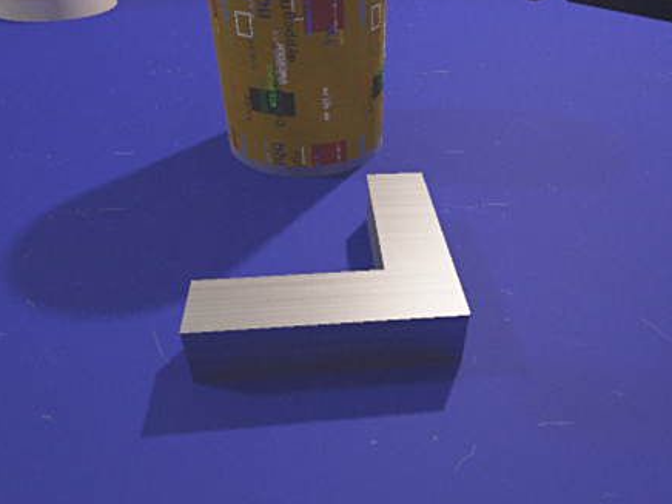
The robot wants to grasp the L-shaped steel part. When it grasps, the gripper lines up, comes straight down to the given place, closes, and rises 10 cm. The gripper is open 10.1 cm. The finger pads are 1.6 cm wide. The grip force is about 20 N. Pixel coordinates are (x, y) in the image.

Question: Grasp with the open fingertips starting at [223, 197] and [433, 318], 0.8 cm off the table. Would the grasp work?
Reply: No
